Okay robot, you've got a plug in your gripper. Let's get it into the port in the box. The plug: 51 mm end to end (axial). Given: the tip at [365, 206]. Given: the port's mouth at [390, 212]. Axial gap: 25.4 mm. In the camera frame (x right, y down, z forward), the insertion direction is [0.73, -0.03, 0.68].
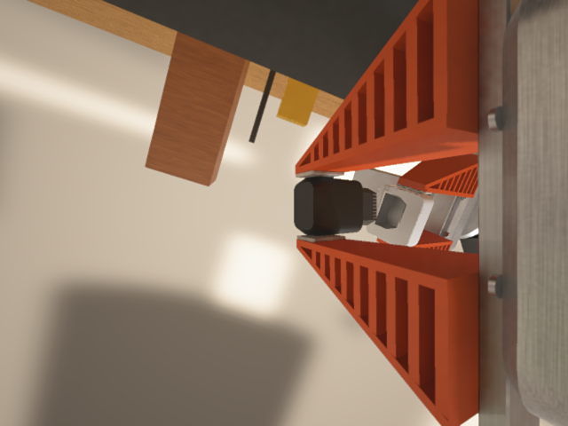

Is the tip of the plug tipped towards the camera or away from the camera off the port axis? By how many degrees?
towards, 3 deg

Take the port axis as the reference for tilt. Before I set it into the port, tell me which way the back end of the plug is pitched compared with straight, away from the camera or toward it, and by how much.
Away from the camera by 3°

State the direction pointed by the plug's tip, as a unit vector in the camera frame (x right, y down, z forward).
[0.77, -0.01, 0.64]

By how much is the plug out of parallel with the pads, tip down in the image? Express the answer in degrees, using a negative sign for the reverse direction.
1

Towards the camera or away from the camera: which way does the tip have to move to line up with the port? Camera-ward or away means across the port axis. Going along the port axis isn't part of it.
towards

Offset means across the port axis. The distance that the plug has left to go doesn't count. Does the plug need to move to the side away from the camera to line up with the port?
No

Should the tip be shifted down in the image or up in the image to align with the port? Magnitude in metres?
down, 0.0041 m

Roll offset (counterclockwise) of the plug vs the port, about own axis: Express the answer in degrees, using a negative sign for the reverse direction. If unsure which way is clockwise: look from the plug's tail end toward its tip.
21

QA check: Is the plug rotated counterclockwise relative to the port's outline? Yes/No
Yes

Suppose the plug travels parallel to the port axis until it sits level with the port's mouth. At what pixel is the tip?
[386, 206]
